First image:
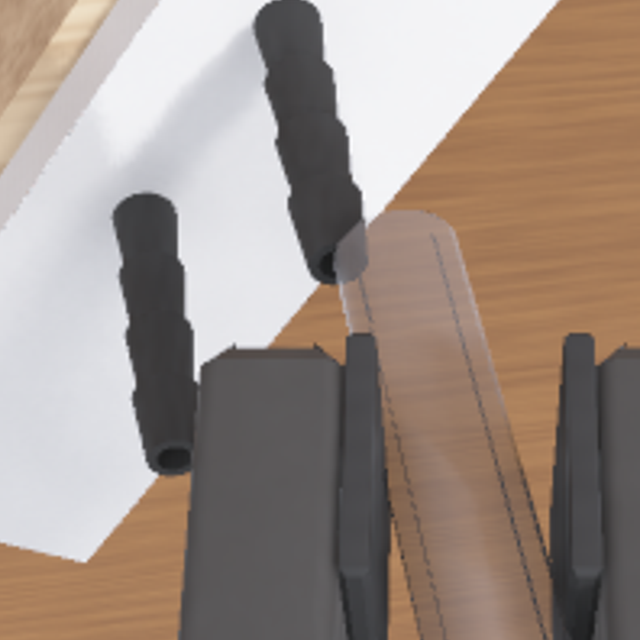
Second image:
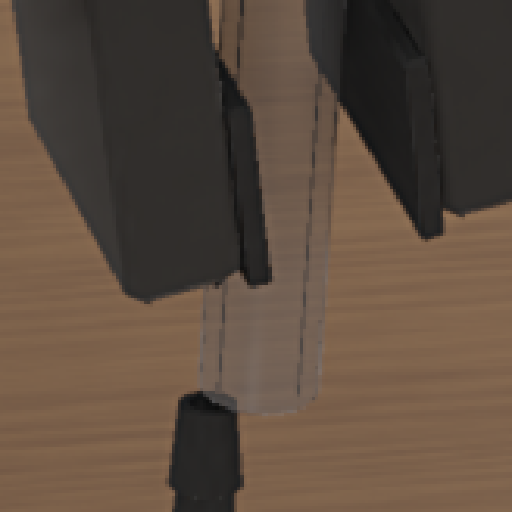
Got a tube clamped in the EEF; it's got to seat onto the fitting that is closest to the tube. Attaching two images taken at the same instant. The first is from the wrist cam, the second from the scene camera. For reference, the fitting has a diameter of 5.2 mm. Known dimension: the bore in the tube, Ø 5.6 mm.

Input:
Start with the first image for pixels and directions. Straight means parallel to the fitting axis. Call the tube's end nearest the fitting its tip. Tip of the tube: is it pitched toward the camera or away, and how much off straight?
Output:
Toward, 2°

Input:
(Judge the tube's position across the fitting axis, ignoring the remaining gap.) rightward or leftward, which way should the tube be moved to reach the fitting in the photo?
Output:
leftward

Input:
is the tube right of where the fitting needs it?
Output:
yes

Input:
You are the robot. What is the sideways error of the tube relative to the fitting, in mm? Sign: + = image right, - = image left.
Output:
+4 mm
